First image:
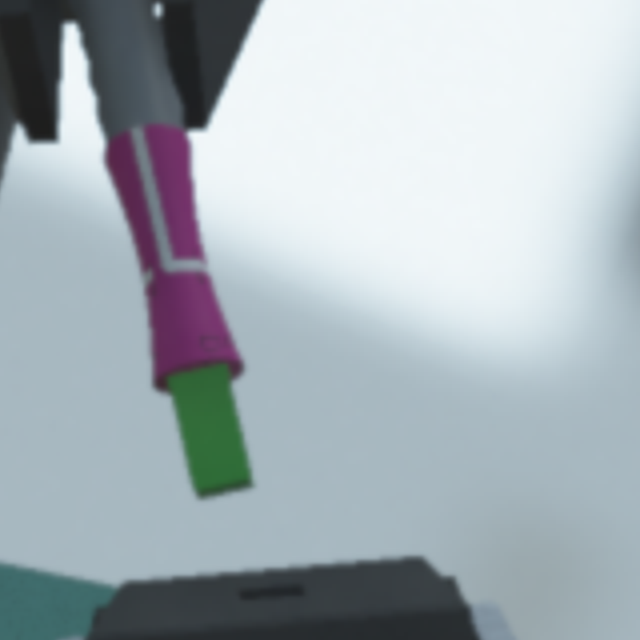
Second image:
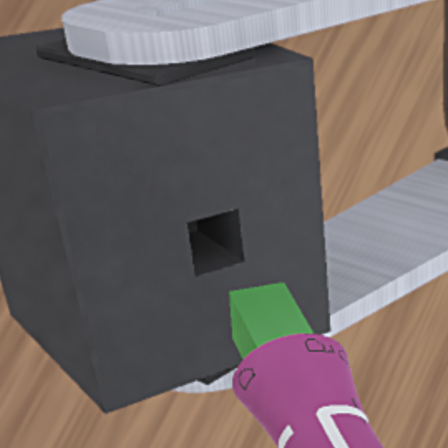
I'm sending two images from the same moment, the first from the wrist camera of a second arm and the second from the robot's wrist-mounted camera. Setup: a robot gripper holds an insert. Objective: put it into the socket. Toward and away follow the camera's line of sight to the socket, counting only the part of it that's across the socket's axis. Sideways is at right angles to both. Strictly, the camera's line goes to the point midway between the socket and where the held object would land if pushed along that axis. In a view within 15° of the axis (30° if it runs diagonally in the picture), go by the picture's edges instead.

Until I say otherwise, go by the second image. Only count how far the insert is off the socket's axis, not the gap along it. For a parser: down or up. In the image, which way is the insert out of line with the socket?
down
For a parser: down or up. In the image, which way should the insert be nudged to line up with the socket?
up
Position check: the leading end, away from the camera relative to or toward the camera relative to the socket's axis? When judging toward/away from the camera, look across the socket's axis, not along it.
Away
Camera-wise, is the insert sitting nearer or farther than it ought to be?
farther
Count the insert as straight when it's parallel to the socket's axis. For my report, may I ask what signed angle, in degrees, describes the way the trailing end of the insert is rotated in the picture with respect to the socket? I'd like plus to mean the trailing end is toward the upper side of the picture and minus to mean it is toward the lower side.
-16°
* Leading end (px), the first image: (224, 489)
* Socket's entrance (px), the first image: (271, 592)
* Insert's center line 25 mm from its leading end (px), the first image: (170, 250)
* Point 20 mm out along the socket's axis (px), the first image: (253, 386)
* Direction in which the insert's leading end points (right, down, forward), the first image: [0.23, 0.96, -0.13]
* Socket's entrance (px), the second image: (217, 243)
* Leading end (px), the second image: (257, 309)
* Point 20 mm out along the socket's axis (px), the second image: (316, 308)
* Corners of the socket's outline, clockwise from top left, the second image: (187, 222), (238, 209), (245, 261), (195, 276)
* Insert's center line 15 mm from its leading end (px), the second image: (302, 394)
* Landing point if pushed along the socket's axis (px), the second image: (210, 276)
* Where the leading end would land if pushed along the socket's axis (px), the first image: (234, 593)
